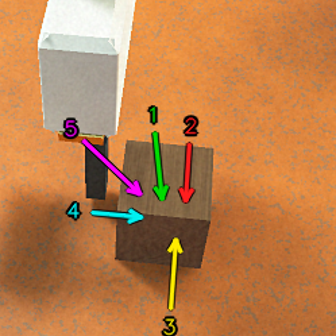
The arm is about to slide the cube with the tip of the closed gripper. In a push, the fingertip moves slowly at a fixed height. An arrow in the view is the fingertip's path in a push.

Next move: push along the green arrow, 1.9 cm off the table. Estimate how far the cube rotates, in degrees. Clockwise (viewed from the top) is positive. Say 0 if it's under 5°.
0
